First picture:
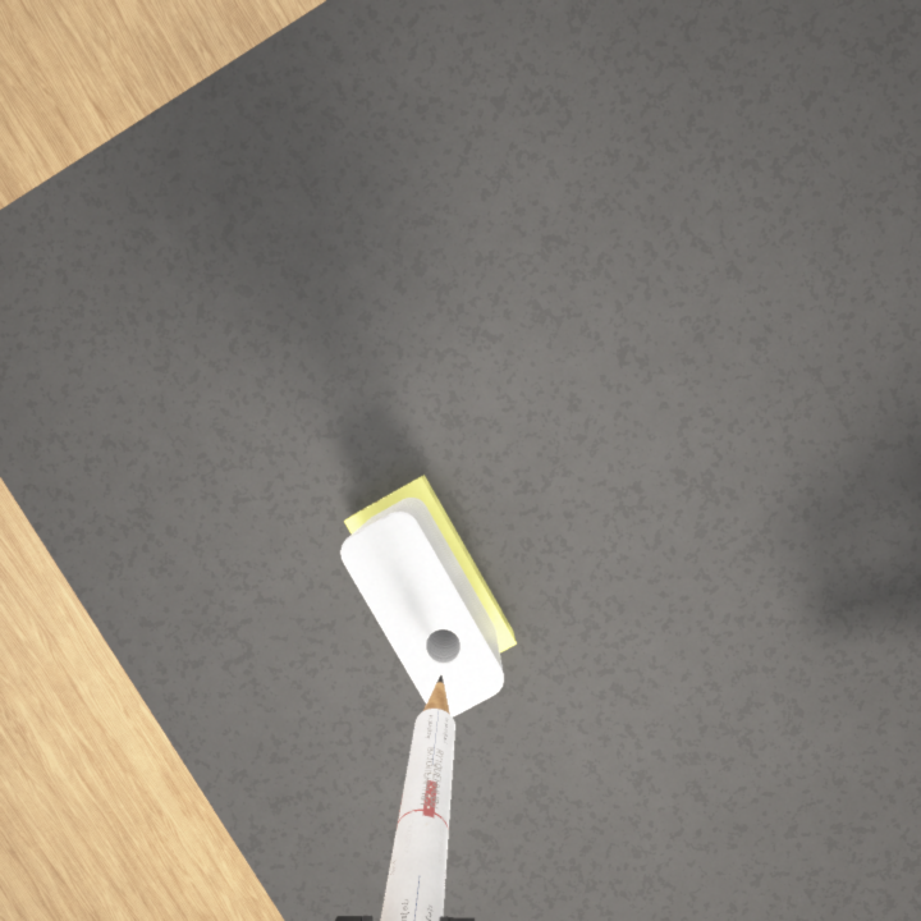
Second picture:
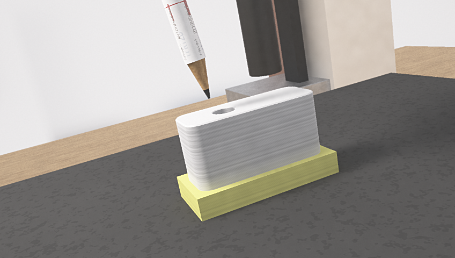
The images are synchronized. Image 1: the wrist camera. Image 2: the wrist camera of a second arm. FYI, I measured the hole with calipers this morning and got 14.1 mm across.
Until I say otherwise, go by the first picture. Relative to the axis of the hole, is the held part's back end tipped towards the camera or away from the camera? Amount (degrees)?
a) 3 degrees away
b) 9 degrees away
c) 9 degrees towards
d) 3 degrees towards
b

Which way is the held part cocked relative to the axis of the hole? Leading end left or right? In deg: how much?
1 degree right

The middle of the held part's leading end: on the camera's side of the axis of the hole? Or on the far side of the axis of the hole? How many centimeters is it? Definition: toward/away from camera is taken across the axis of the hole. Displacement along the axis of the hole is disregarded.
0.72 cm to the far side

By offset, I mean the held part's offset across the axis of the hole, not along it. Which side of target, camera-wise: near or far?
Far.
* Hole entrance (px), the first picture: (443, 646)
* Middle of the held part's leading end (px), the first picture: (441, 675)
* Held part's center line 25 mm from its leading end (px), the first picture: (434, 728)
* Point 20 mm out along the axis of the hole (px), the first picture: (440, 673)
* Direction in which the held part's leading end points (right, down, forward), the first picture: [0.04, -0.21, 0.98]
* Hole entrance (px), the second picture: (223, 110)
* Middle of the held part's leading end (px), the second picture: (209, 98)
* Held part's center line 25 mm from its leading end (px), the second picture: (195, 58)
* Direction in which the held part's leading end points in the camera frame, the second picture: [0.33, 0.92, 0.22]
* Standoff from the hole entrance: 0.87 cm
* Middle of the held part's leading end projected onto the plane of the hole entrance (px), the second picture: (212, 112)
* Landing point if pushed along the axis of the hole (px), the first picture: (442, 664)

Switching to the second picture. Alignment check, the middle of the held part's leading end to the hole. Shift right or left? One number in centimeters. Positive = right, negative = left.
+0.71

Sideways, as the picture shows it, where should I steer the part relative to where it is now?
Further right

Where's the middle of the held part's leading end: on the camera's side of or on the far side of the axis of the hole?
Far side
